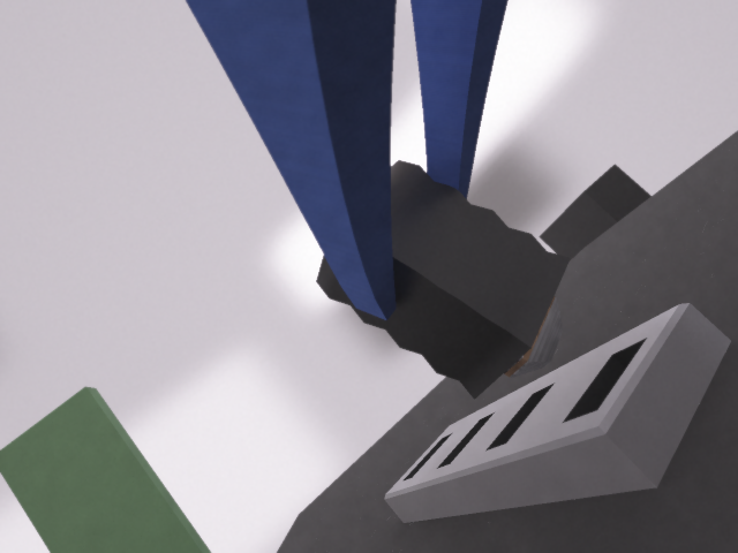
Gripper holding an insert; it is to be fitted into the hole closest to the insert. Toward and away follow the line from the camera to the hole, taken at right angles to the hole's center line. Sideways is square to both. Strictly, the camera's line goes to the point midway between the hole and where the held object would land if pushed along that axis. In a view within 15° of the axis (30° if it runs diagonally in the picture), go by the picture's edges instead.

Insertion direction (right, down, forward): [0.66, 0.73, -0.20]
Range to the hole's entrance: 14.5 cm
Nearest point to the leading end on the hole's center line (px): (568, 341)
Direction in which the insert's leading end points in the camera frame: [0.82, 0.55, -0.15]
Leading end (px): (552, 348)
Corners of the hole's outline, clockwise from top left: (612, 354), (647, 337), (597, 410), (561, 423)
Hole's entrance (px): (605, 379)
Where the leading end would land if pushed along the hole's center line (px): (587, 384)
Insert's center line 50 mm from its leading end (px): (415, 258)
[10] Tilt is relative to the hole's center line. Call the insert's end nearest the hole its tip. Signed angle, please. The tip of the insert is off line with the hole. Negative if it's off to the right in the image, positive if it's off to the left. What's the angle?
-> -13°
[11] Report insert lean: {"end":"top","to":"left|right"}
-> {"end":"top","to":"left"}
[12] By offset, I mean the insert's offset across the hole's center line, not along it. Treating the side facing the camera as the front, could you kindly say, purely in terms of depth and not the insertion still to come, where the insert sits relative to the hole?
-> Behind it
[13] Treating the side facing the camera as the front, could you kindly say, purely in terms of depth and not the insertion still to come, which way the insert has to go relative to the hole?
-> Toward the front
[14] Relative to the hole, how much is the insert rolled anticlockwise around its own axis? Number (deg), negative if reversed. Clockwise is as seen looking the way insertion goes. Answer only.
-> 4
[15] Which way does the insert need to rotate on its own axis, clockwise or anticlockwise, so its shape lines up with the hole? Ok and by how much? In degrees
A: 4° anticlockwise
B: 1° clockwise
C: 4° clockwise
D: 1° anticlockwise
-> C
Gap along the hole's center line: 14.0 mm
